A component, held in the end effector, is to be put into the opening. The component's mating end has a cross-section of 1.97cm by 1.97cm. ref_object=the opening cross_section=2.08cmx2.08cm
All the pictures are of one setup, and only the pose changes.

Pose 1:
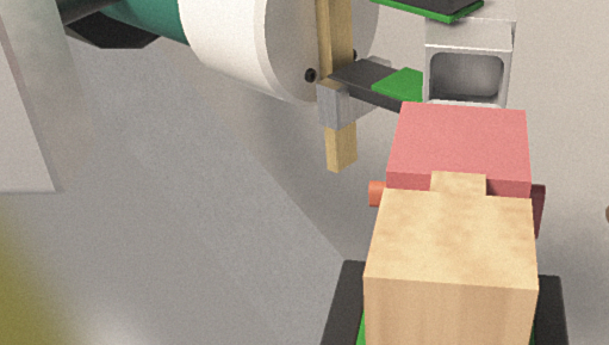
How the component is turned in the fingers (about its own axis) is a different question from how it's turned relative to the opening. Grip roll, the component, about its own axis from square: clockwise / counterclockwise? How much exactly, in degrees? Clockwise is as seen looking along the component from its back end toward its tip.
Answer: 0°

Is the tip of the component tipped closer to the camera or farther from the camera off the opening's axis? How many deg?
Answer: 0°

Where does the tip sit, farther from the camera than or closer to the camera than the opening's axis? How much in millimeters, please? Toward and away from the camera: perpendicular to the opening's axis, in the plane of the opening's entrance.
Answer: 0 mm
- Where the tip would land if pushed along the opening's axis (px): x=465, y=89
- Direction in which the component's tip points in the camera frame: [0.06, -0.63, 0.78]
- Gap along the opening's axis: 23 mm

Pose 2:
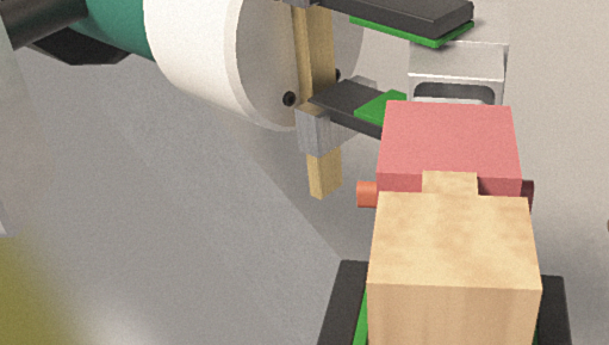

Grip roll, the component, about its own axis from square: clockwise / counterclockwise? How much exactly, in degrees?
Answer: 0°

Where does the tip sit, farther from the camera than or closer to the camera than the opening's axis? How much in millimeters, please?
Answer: 0 mm
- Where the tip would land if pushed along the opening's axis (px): x=446, y=118
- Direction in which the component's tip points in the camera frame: [0.01, -0.64, 0.77]
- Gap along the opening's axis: 3 mm

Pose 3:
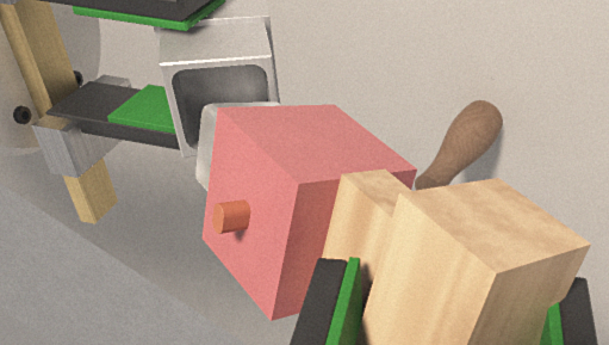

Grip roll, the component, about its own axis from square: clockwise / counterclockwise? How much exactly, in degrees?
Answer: 19° clockwise

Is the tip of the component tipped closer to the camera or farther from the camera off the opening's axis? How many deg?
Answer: 1° closer

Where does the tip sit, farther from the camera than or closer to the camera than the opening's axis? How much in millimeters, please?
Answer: 3 mm farther
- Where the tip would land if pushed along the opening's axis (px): x=227, y=121
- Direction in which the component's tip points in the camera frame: [-0.65, -0.56, 0.52]
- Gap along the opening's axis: 5 mm

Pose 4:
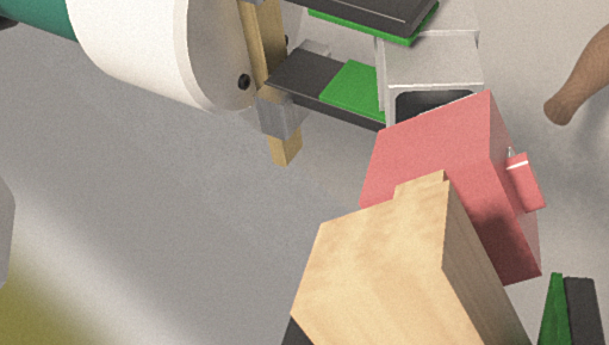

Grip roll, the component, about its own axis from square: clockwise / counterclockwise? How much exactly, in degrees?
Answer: 27° counterclockwise

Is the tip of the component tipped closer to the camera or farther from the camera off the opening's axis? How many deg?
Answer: 17° farther

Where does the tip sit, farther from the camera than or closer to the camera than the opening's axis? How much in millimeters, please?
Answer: 0 mm
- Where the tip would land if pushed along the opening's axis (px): x=460, y=116
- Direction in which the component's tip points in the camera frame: [0.06, -0.63, 0.78]
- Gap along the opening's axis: 4 mm

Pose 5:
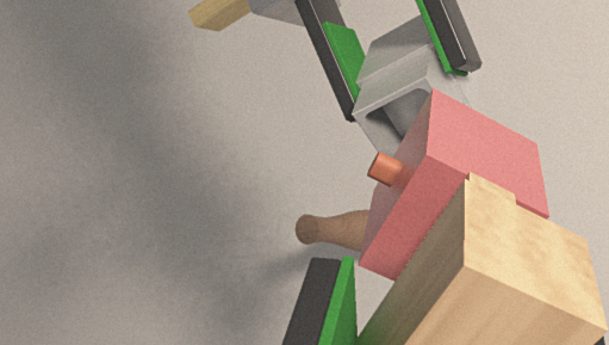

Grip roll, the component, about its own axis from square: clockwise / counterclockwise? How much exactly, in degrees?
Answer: 26° clockwise

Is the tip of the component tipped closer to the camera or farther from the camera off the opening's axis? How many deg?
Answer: 1° farther

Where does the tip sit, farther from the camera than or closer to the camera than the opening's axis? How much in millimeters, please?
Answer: 9 mm closer
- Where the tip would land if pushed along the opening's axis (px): x=456, y=110
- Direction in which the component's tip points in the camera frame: [0.03, -0.62, 0.79]
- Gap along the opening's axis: 12 mm

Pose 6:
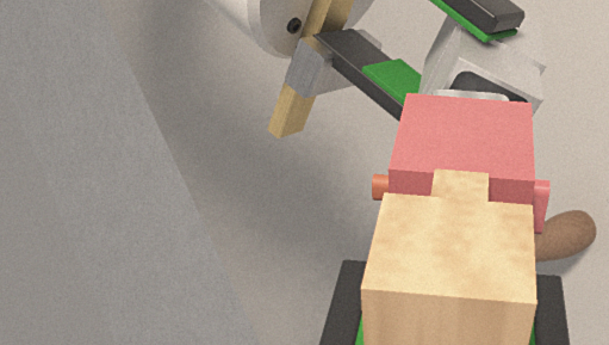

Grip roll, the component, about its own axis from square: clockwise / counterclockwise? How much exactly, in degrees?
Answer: 0°

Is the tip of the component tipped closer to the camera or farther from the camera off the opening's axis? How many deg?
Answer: 3° closer

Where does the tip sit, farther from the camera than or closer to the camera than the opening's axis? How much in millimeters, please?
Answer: 1 mm closer
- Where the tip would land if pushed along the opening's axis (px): x=468, y=113
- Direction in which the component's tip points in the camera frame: [0.08, -0.66, 0.74]
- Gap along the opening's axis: 2 mm

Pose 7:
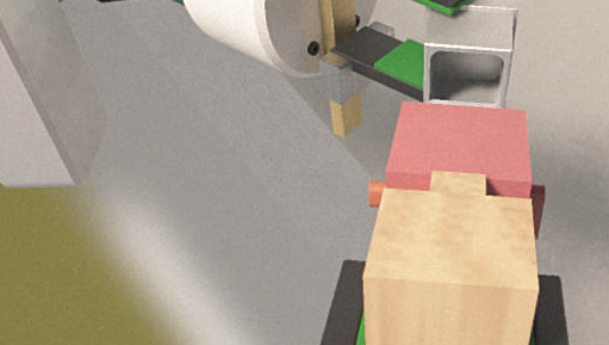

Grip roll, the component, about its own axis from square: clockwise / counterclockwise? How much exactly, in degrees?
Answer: 0°

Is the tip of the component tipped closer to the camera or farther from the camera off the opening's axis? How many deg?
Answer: 10° farther

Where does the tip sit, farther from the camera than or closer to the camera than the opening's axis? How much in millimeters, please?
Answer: 4 mm closer
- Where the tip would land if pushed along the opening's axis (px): x=467, y=71
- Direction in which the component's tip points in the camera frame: [0.06, -0.63, 0.78]
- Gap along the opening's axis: 25 mm

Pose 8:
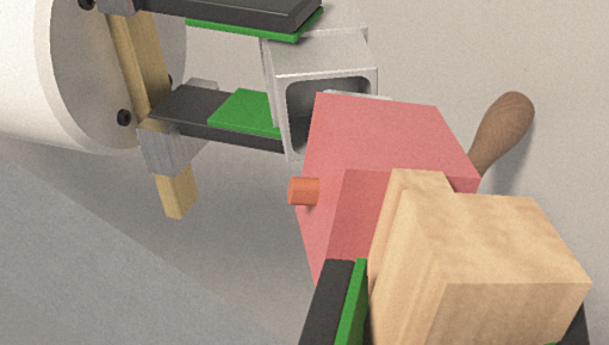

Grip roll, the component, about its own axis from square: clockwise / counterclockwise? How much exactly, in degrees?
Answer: 14° clockwise

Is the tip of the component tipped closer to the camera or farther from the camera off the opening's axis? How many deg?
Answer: 1° farther

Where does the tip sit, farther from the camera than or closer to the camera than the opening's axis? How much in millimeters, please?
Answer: 2 mm farther
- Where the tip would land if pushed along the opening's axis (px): x=347, y=117
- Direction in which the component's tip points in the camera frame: [-0.31, -0.64, 0.70]
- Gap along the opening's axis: 1 mm
